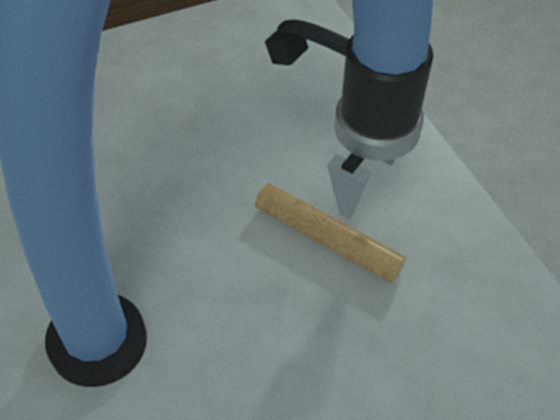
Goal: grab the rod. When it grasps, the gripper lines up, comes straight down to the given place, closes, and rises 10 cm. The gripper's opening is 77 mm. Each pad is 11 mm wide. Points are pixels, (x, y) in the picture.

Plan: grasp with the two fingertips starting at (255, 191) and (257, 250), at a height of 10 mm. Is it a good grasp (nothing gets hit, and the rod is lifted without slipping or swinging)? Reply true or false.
false
